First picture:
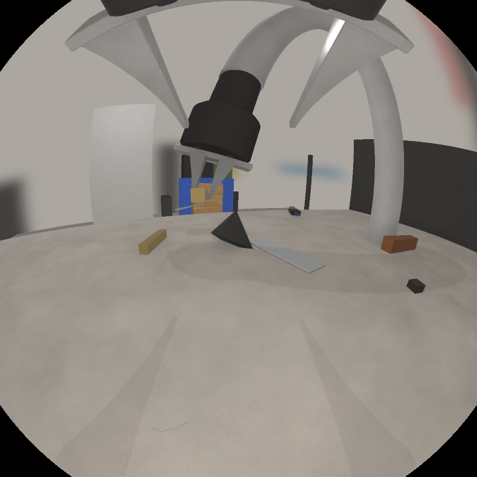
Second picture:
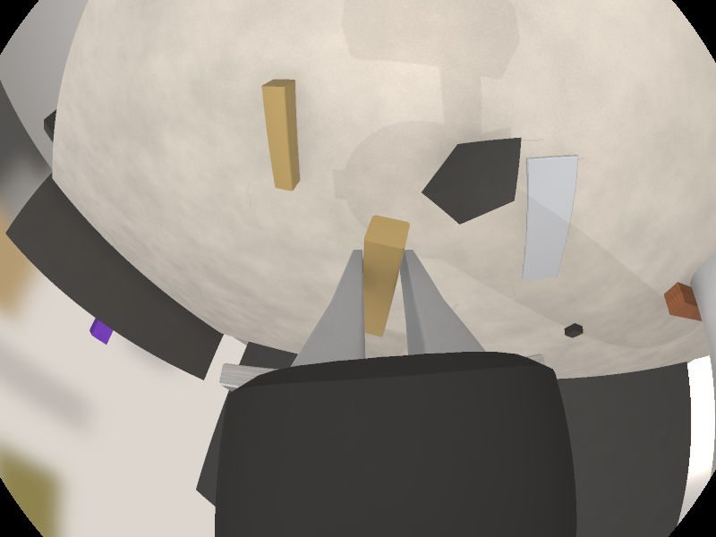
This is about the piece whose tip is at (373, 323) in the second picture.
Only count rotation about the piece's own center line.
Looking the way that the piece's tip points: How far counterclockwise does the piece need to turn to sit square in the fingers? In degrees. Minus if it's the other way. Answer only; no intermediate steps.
16
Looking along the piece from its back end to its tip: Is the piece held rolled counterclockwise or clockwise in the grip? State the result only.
clockwise
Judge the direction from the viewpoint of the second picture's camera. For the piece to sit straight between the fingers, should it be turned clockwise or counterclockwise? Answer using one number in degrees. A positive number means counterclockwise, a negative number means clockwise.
16
